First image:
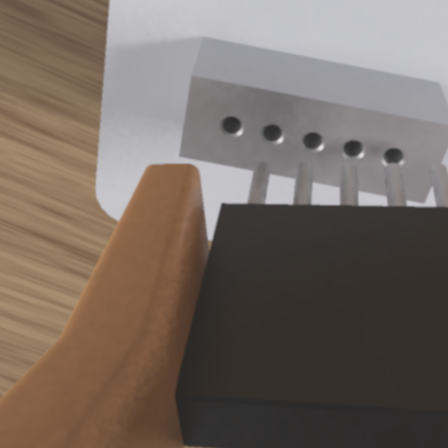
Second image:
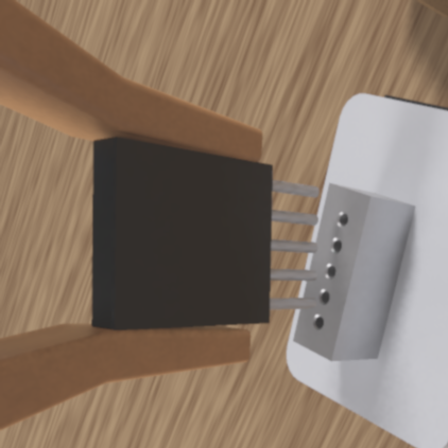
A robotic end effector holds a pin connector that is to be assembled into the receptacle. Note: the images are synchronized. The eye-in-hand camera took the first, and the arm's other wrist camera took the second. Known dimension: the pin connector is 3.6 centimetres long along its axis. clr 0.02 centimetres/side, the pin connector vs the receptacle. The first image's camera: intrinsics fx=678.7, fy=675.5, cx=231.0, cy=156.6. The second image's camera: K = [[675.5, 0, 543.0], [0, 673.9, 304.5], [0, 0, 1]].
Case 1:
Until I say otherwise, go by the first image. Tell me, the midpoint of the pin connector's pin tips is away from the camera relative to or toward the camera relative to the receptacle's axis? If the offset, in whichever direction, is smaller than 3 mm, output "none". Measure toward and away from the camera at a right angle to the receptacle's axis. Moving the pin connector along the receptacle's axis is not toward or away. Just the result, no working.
none
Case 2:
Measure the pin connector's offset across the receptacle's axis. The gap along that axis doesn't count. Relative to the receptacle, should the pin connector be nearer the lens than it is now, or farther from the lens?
Nearer
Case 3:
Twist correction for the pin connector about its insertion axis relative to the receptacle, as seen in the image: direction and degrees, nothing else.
clockwise 14.1°
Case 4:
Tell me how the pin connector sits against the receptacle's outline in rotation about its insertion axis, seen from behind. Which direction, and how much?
Counterclockwise, 14.1 degrees
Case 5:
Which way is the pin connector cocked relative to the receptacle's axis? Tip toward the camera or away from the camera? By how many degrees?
0.5° away
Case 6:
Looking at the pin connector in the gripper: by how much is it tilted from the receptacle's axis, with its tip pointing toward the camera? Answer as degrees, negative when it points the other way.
-0.5
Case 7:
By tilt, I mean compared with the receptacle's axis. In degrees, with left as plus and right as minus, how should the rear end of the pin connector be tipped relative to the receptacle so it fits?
-2.5°
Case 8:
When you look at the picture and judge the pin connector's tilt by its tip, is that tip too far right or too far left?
The tip is too far right.
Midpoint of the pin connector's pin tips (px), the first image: [348, 169]
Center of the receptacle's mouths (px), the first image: [312, 142]
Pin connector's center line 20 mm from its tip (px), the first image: [351, 287]
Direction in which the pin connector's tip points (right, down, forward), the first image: [0.13, -0.53, 0.84]
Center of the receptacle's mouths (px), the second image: [330, 271]
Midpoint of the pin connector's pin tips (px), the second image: [314, 247]
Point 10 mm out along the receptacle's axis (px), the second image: [285, 267]
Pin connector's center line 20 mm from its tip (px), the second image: [210, 241]
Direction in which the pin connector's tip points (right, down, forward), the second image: [0.53, -0.02, 0.85]
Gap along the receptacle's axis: 0.0049 m
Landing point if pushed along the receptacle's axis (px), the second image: [335, 250]
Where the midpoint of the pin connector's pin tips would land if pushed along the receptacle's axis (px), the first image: [346, 148]
